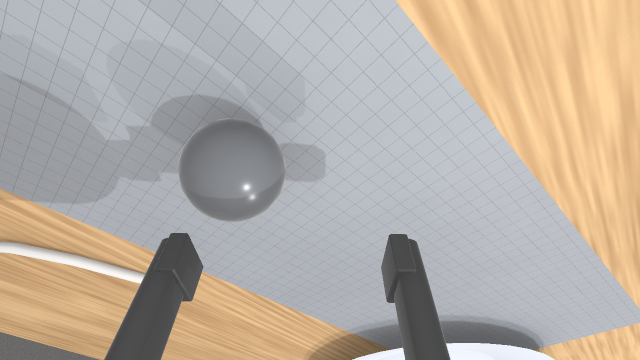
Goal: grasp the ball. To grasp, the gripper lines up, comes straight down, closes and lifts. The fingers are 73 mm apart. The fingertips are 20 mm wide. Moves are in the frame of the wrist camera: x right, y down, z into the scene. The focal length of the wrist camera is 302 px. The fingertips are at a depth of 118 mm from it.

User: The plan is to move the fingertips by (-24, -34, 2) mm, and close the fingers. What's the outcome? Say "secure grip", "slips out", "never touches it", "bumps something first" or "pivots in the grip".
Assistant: secure grip

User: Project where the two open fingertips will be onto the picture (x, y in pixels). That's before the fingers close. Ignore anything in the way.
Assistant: (137, 164) and (321, 164)

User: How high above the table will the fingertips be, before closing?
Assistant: 25 mm

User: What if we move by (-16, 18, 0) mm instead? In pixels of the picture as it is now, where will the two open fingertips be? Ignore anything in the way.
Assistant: (154, 297) and (342, 298)

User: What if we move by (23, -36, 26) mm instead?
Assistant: (266, 163) and (420, 163)

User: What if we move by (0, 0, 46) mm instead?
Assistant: (231, 230) and (366, 231)

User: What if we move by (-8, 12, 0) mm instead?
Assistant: (177, 282) and (364, 283)
